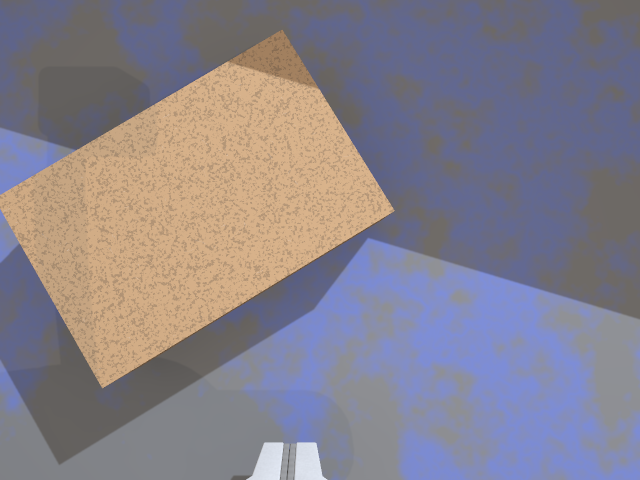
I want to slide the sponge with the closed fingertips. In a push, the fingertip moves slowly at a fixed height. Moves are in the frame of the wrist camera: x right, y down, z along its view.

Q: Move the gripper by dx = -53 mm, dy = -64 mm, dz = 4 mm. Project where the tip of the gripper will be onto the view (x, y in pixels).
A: (139, 268)

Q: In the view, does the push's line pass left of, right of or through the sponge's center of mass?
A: Left of it

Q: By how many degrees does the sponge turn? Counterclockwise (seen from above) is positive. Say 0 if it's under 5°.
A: -27
